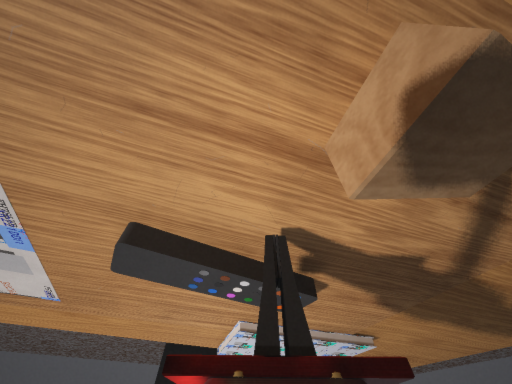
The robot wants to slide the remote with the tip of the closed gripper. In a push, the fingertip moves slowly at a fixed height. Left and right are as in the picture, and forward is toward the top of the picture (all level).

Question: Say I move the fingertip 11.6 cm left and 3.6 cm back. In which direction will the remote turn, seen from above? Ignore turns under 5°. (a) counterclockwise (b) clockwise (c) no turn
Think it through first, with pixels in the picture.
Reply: The push goes from [274, 239] to [113, 267].
In the picture, it goes mostly left.
The center of mass is at [224, 275].
The push's line passes above the center of mass.
Pushing left, above the center of mass, turns it counterclockwise.
Answer: a
